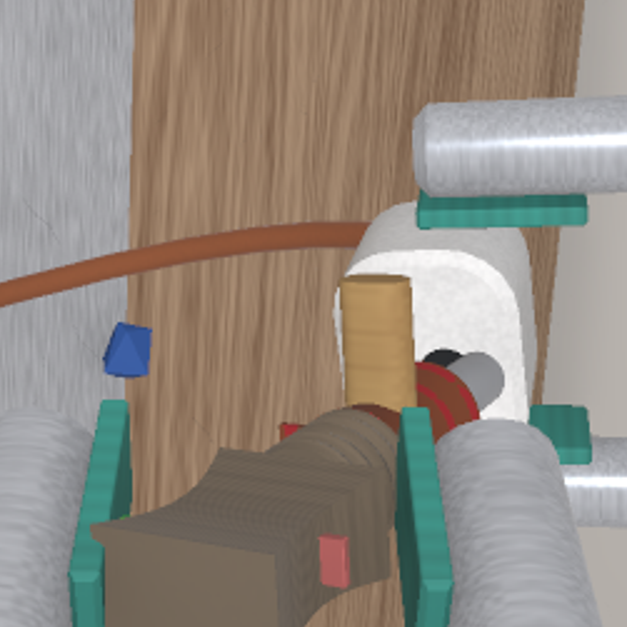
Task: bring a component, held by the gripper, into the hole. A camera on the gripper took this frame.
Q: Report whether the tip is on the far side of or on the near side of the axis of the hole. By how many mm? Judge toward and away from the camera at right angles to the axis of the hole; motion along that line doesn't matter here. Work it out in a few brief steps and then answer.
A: Tip at [480, 376], hole at [446, 372]
Gap along the axis ≈ 3.4 mm
Pushed straight in, it lands at [483, 361]
Its miss has a component of 20.7 px to the near side
Scale that way ≈ 8.23 px/mm
Offset = 20.7 / 8.23 = 2.5 mm
Answer: 2.5 mm to the near side
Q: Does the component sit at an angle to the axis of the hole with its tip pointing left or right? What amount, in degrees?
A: 16° right
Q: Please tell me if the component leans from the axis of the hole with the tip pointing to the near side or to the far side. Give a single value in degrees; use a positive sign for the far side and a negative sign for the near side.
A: 8
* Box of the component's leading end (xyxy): [455, 350, 505, 402]
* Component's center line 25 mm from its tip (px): [381, 451]
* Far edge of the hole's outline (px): [440, 395]
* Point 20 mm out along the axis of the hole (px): [418, 473]
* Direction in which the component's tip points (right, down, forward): [0.49, -0.12, 0.86]
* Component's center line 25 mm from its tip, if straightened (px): [449, 513]
